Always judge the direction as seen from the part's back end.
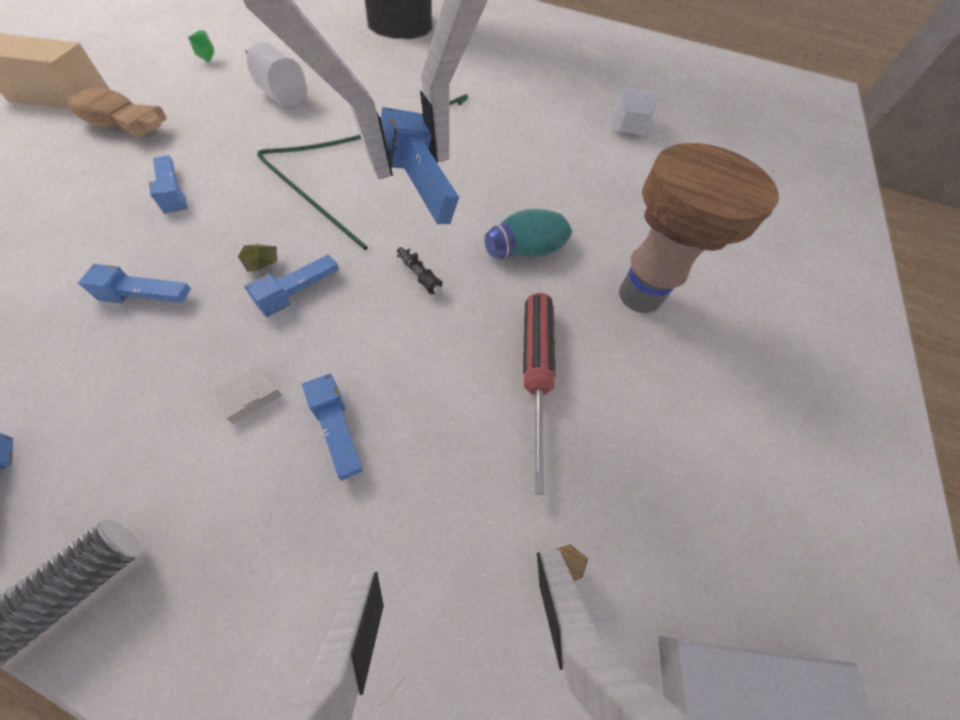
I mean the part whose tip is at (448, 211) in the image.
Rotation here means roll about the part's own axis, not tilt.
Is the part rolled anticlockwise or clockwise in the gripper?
Anticlockwise
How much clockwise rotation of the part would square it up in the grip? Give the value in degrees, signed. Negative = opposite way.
21
